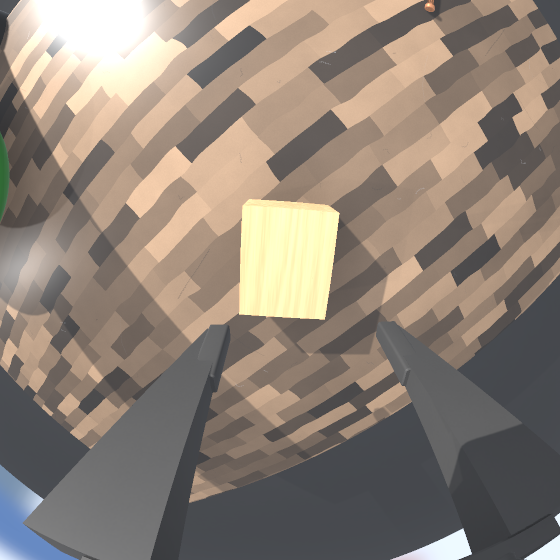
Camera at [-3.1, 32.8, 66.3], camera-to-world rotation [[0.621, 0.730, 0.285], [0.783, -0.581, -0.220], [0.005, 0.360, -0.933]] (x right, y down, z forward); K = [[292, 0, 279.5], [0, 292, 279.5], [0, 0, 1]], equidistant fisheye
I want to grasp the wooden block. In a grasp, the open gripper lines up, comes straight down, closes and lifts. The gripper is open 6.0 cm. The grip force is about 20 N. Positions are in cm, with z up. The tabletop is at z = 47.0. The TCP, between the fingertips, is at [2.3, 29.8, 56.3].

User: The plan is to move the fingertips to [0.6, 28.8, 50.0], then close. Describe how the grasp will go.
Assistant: A finger hits the wooden block on the way in.

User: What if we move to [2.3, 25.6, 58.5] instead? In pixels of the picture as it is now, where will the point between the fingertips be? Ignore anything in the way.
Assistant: [221, 416]

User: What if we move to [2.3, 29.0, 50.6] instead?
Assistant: [285, 289]

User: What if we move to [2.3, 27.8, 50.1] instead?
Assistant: [269, 296]

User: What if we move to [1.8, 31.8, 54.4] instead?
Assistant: [330, 277]
